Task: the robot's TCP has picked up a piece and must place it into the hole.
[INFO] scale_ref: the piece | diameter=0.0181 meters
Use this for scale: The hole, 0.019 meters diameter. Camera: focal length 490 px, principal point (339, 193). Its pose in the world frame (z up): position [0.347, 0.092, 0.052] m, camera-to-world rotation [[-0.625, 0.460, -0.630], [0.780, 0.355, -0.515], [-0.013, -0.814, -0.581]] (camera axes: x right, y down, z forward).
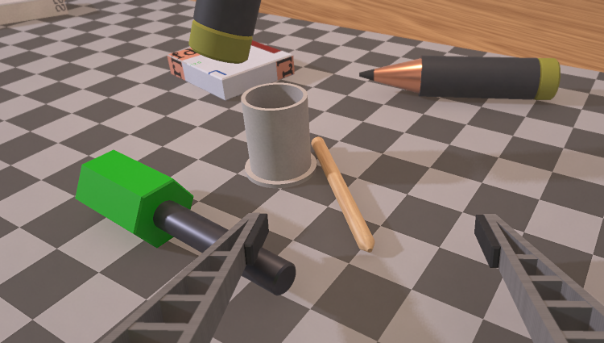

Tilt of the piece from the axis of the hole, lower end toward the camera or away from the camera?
Toward

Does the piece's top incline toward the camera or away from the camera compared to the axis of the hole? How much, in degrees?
Away, 6 deg

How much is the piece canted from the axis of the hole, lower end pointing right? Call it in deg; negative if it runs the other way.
-20

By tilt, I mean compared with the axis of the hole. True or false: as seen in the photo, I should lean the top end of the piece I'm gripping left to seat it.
True

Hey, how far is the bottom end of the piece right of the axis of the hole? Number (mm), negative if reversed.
-15.9

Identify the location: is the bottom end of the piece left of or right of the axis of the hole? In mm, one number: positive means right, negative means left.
-15.9

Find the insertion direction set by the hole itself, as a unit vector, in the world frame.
[0.00, 0.00, -1.00]

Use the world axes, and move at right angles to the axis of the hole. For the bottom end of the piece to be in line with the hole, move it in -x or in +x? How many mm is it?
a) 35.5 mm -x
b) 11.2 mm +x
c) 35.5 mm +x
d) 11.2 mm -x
d

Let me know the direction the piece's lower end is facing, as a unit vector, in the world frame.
[0.32, -0.14, -0.94]

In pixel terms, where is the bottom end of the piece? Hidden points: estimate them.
(218, 54)

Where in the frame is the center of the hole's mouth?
(274, 95)

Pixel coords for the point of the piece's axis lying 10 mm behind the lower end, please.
(224, 21)

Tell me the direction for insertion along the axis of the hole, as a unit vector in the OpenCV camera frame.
[0.01, 0.81, 0.58]

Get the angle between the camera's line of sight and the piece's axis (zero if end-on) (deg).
77 deg

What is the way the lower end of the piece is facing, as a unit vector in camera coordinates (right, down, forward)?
[-0.30, 0.86, 0.42]

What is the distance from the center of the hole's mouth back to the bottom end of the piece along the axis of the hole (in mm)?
14.8 mm

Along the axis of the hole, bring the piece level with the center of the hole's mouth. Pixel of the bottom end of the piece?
(225, 98)

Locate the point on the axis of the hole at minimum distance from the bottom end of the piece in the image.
(270, 51)

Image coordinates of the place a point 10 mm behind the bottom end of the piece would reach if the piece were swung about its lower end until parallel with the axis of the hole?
(213, 21)
